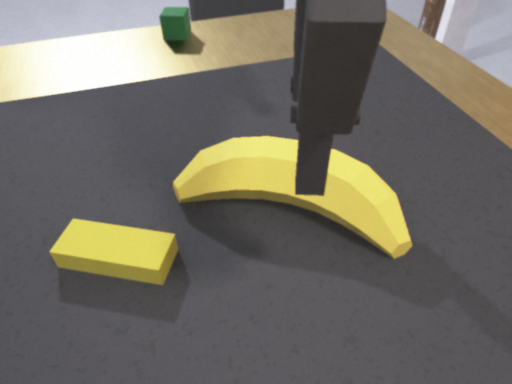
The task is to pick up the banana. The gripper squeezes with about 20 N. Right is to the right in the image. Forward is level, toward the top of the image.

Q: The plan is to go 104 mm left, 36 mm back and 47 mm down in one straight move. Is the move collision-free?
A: Yes.
